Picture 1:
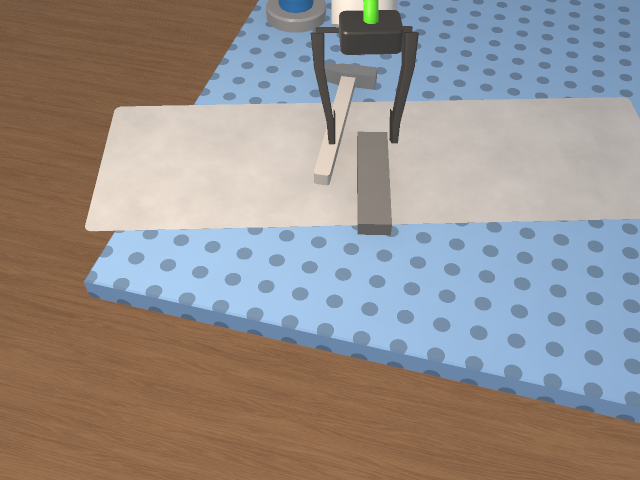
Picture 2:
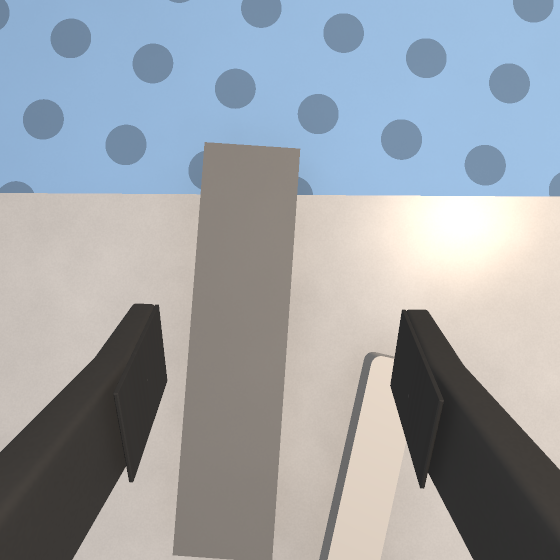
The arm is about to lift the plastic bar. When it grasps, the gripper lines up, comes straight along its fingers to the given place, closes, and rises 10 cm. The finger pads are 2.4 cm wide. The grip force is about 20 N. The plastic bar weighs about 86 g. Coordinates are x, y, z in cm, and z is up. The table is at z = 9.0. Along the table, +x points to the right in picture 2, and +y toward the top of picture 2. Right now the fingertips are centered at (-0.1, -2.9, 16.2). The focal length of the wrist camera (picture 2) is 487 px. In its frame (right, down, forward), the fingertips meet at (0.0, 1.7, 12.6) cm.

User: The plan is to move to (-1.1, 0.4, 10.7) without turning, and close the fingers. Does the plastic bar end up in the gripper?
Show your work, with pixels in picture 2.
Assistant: Open fingertips: (173, 242) and (333, 245)
Their height above the table: 1.7 cm
Way in: clear.
The fingers overlap it by 0.7 cm from their tips.
Width at the pads: 3.6 cm
Once gripped, the pads press on it about 5° from head-on.
Weight: about 86 g
Center of mass: (239, 346)
The pads can hold that.
Answer: Yes.

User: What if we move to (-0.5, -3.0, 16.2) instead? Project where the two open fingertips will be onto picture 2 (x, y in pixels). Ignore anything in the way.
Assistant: (148, 348) and (380, 353)

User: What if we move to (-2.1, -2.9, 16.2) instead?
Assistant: (85, 344) and (317, 348)

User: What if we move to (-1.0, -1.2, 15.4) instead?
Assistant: (137, 278) and (354, 283)

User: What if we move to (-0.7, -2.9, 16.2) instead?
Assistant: (139, 344) and (371, 348)

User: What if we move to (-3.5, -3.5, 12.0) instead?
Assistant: (94, 350) and (268, 354)

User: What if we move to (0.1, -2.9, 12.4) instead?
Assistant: (194, 334) and (372, 338)

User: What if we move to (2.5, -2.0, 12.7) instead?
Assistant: (265, 307) and (446, 310)

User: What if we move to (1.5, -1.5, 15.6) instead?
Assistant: (225, 291) and (445, 295)
